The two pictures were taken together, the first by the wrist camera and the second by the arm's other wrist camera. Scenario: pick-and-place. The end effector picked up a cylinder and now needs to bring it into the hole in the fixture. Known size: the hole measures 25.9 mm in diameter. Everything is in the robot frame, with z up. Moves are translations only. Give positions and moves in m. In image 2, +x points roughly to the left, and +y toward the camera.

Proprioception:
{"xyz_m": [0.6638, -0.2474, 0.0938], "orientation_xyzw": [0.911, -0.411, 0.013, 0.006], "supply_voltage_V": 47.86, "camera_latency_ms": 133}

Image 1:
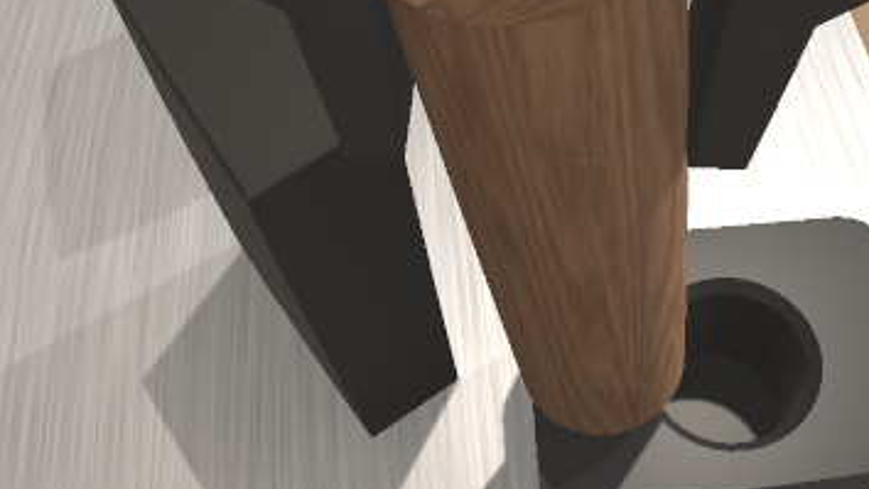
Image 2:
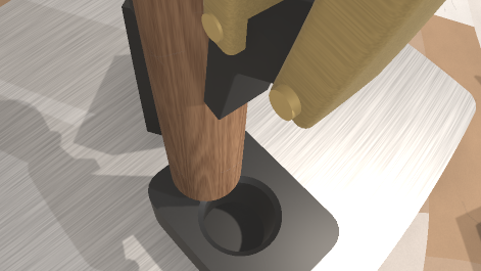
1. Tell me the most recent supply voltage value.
47.86 V

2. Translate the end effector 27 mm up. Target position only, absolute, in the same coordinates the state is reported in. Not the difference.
[0.6638, -0.2474, 0.1208]
